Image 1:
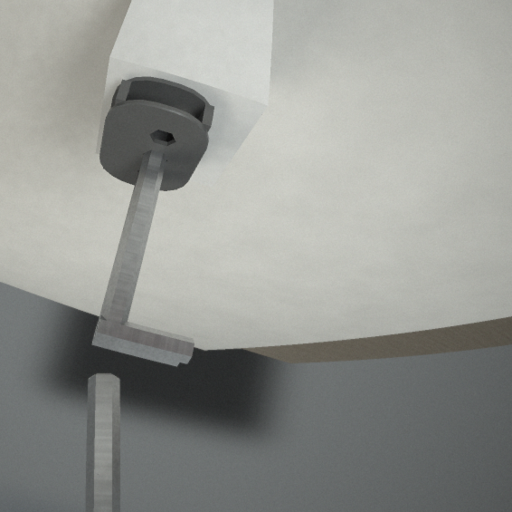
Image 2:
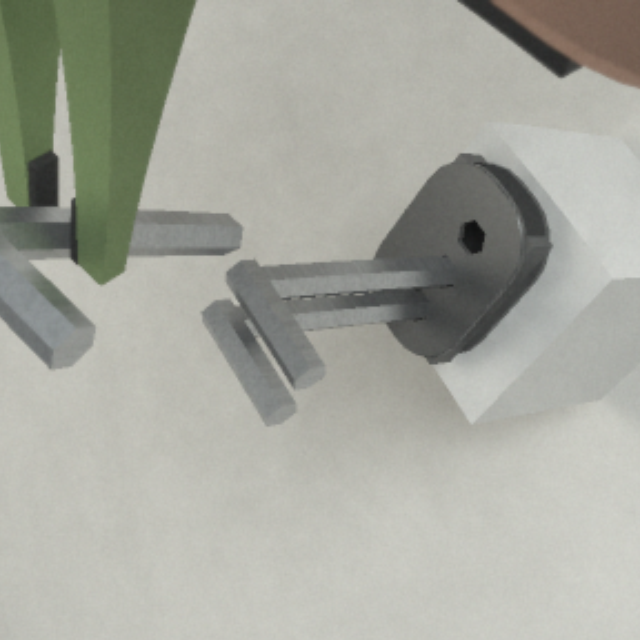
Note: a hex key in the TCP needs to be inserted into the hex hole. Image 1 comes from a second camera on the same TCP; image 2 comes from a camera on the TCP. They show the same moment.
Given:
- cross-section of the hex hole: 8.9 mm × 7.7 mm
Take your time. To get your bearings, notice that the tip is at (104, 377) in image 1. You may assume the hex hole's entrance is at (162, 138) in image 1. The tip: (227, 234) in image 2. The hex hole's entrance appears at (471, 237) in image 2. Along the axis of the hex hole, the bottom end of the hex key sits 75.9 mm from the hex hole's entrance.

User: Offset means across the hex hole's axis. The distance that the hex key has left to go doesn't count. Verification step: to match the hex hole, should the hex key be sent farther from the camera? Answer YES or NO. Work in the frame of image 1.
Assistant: YES

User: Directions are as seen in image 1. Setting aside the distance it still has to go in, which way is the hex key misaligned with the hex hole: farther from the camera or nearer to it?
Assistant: Nearer

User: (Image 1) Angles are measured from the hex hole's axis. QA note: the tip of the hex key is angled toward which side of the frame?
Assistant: Left

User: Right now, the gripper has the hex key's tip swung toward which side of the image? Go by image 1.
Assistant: Left

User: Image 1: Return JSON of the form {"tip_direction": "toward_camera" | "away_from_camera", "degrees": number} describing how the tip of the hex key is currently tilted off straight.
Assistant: {"tip_direction": "away_from_camera", "degrees": 16}

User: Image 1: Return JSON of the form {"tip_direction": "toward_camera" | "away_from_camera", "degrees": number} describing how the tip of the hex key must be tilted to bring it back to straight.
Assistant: {"tip_direction": "toward_camera", "degrees": 16}
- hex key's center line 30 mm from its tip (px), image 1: (103, 494)
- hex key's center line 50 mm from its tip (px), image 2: (56, 233)
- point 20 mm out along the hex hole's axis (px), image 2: (415, 238)
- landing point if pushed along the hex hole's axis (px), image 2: (480, 227)
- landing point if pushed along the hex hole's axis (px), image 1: (165, 131)

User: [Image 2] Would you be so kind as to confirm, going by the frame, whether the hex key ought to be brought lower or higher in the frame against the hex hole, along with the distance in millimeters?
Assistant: Lower, 2.4 mm
